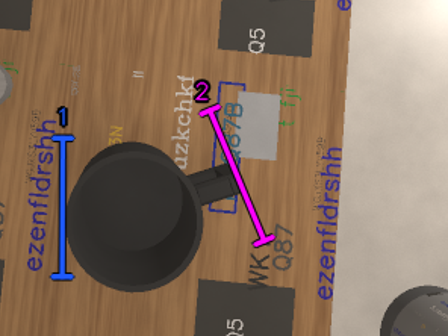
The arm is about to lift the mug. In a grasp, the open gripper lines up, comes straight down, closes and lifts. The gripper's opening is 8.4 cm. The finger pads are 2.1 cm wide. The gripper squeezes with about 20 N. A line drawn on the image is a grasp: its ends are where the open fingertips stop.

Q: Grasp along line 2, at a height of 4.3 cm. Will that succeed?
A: Yes.
